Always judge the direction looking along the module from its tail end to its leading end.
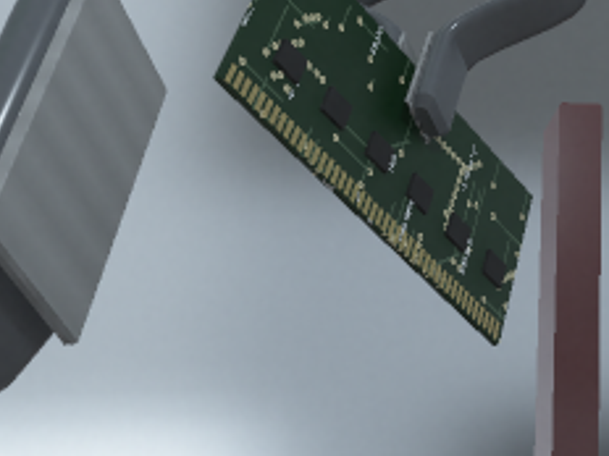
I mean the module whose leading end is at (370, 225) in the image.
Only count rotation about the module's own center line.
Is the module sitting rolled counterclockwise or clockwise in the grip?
Clockwise
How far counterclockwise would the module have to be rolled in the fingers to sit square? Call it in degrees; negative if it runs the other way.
16
